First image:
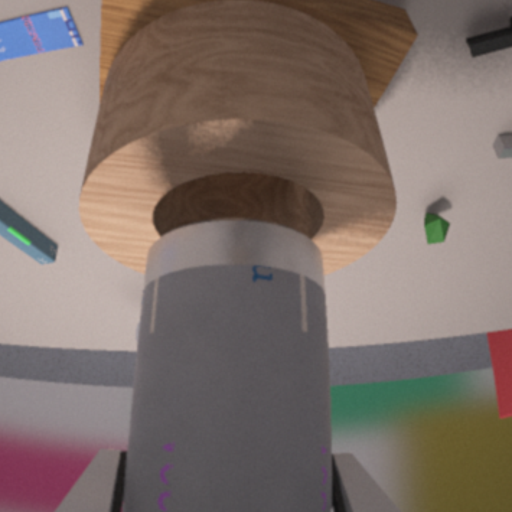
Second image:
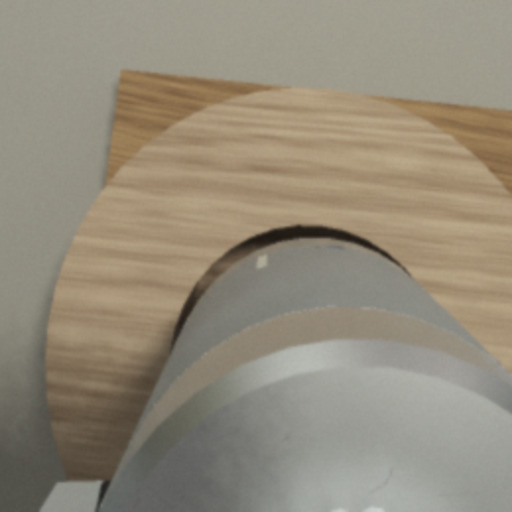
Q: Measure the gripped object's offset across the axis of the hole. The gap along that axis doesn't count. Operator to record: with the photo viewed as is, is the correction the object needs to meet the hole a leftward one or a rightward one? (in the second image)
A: Leftward
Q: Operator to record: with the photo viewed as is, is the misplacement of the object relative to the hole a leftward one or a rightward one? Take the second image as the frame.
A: Rightward
